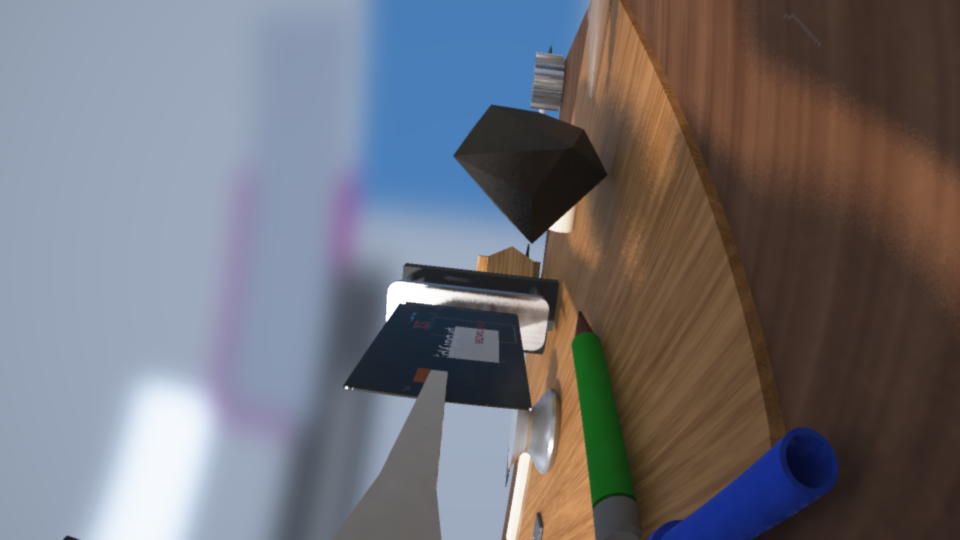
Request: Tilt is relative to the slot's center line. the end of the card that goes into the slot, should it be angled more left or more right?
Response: right

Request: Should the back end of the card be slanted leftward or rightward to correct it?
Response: It should be slanted leftward.

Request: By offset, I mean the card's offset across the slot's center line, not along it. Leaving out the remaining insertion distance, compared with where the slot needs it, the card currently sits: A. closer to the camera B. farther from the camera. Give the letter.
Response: A
